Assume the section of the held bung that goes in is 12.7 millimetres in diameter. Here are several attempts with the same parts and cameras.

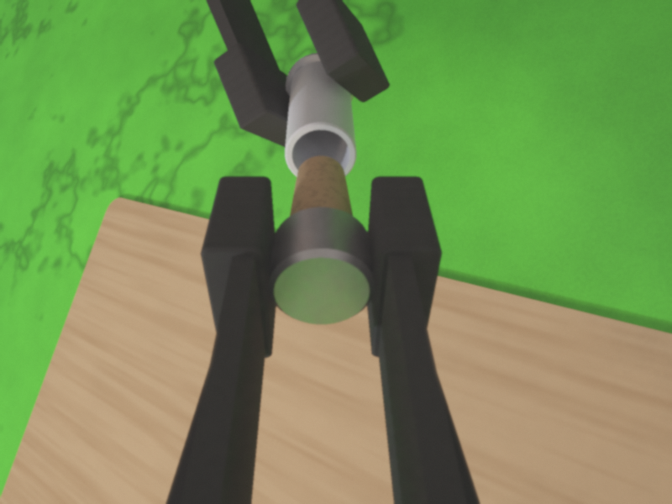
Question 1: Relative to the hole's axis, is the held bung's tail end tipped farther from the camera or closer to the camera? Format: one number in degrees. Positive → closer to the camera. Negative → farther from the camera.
0
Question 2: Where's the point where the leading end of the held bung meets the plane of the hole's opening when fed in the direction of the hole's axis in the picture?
[320, 155]

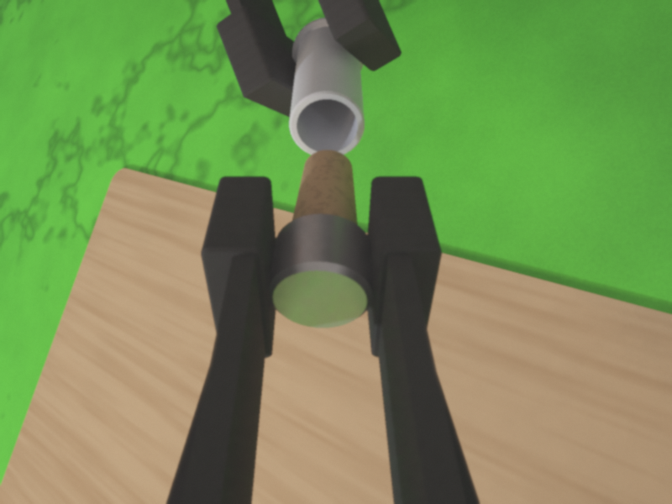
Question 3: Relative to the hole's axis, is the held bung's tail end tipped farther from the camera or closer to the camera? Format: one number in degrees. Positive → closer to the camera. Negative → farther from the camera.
-4
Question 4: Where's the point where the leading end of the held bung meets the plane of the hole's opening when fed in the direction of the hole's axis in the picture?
[328, 148]

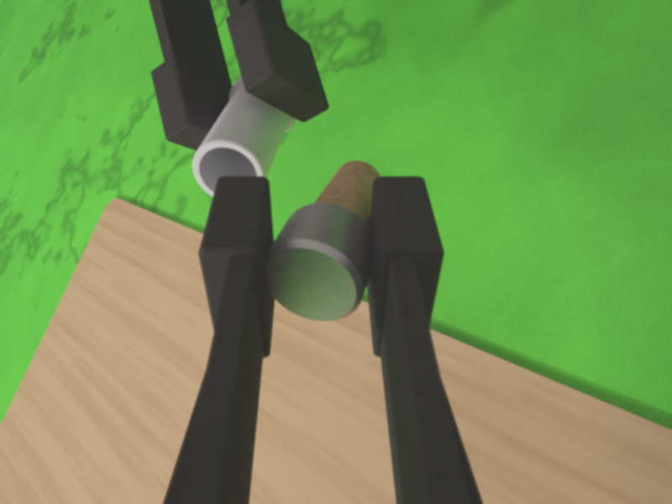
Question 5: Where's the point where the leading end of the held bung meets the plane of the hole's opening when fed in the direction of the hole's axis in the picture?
[359, 179]

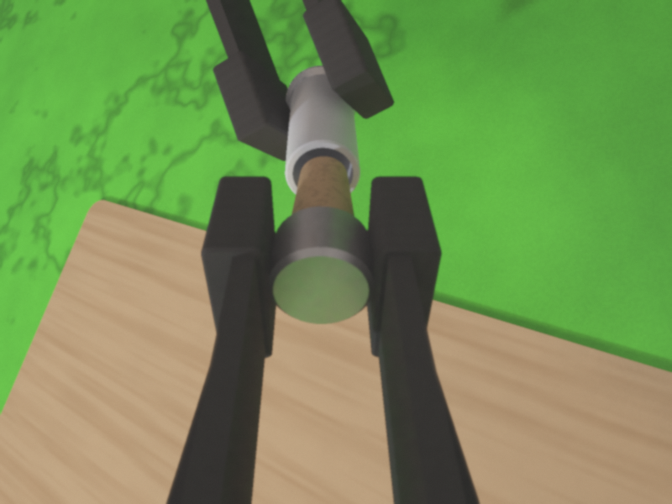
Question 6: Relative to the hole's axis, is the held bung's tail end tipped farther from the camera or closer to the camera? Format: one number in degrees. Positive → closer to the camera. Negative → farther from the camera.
0
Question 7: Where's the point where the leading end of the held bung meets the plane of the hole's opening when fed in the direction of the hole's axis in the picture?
[323, 174]

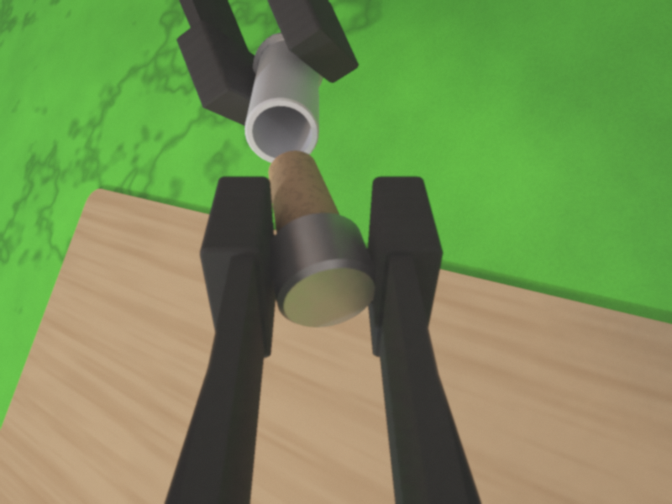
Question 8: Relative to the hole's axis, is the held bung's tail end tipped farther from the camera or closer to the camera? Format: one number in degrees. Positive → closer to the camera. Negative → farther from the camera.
-5
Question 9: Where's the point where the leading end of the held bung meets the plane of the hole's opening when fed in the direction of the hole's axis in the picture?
[294, 147]

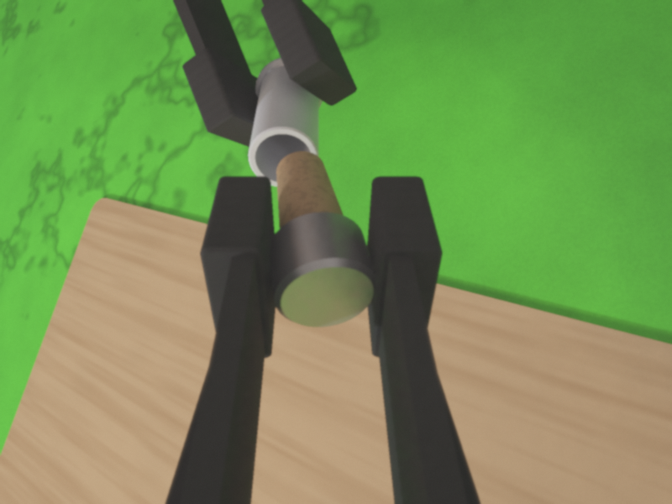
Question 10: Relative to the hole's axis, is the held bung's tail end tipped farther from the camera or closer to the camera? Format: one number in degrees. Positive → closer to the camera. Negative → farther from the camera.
-4
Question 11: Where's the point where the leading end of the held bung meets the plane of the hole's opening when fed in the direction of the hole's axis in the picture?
[301, 145]

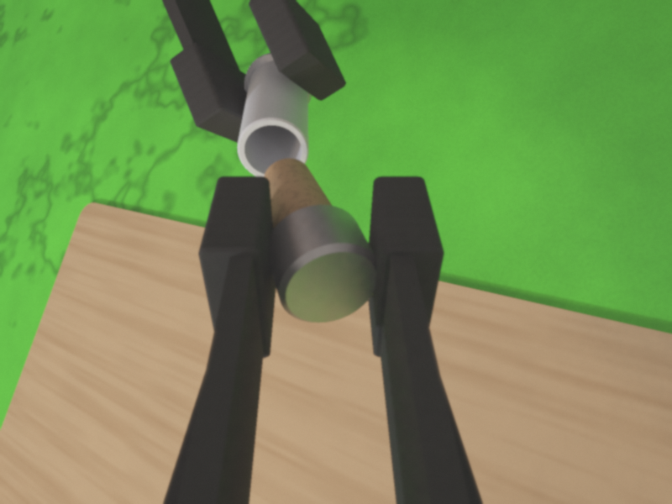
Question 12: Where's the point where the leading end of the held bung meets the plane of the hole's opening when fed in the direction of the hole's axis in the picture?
[288, 152]

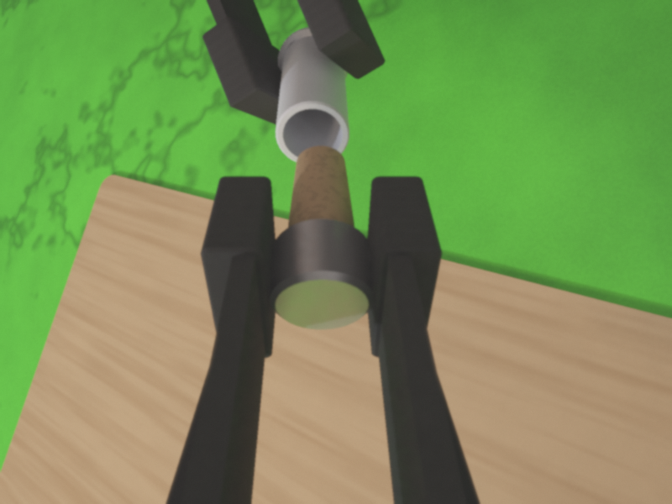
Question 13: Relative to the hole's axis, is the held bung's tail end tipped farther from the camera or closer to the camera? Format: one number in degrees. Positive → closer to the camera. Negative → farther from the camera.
-8
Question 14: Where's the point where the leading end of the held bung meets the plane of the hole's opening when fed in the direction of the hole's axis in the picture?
[320, 141]
